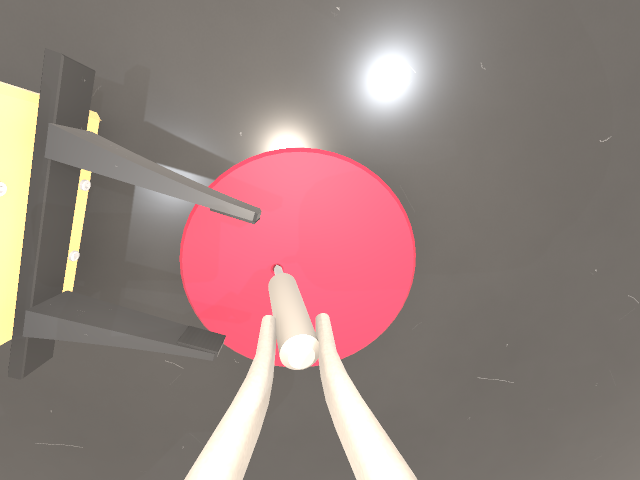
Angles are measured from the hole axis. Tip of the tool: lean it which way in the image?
Right

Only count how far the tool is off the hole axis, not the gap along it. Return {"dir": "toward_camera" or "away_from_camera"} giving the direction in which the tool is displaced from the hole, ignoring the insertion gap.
{"dir": "toward_camera"}

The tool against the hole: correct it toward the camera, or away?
away

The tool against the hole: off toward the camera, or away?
toward the camera
